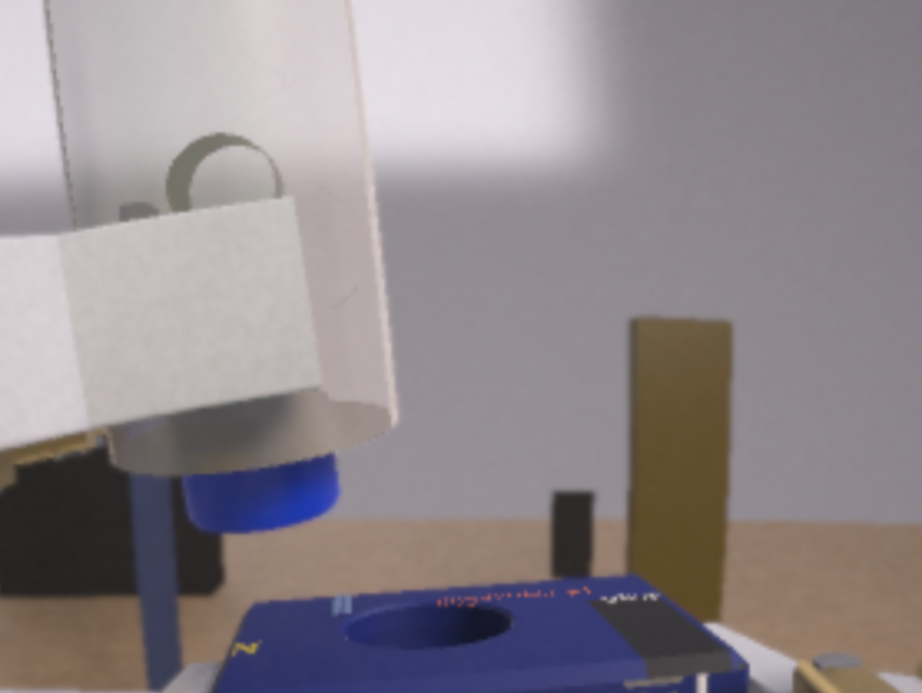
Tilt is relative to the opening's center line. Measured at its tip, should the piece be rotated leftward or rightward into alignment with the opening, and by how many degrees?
Leftward, 2°
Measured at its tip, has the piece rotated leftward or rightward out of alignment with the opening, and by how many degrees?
Rightward, 2°
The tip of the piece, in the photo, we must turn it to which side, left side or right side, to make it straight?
left
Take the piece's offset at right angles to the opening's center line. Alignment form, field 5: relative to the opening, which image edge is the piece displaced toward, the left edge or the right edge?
Left edge
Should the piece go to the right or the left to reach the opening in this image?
The right
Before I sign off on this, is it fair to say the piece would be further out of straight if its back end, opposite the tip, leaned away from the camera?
No
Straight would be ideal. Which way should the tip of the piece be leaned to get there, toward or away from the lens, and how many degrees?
Toward the lens, 9°
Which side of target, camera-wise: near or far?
Far.
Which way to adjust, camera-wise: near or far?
Near.
